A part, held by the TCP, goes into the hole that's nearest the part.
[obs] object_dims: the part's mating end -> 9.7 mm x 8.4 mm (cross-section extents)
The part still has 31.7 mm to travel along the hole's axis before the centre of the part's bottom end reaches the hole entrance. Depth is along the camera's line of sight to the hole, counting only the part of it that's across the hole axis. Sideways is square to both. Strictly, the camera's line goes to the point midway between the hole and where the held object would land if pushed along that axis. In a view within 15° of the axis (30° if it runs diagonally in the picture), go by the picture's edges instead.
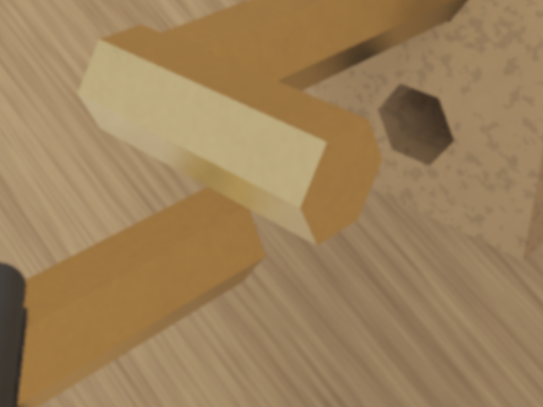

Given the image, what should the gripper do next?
It's lined up and straight, so slide it straight in.
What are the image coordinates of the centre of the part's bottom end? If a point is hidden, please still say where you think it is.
[230, 230]
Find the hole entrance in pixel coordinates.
[414, 124]
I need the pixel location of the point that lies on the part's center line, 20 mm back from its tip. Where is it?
[69, 321]
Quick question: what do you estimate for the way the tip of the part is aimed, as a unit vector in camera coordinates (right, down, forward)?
[0.75, -0.26, 0.61]
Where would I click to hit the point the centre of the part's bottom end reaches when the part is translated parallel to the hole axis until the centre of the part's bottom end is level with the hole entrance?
[416, 124]
